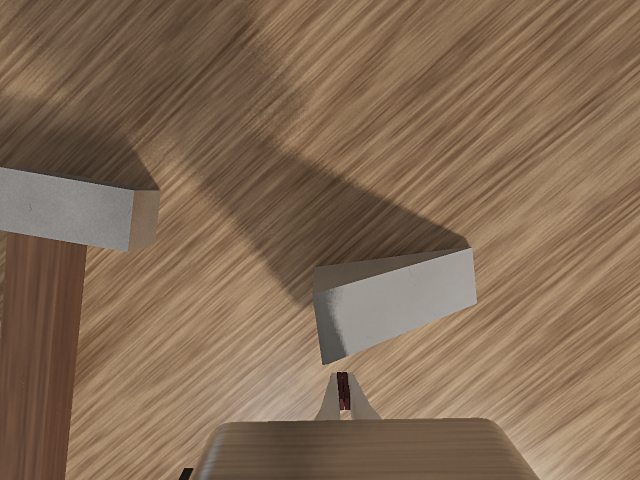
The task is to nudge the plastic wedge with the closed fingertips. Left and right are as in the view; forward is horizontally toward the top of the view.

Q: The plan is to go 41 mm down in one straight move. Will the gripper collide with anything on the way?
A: Yes
